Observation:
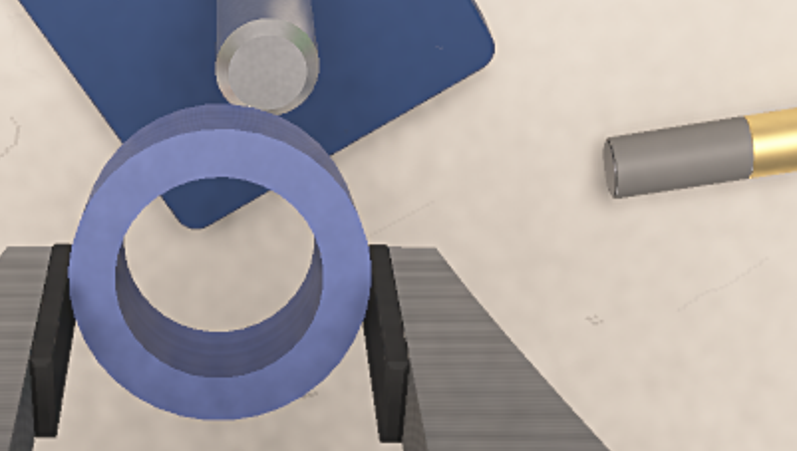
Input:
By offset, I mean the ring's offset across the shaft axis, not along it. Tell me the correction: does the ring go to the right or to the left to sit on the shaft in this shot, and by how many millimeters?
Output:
To the right, 6 millimeters
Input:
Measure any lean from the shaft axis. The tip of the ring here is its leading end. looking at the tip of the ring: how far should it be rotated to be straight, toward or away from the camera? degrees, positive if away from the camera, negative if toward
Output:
-14°
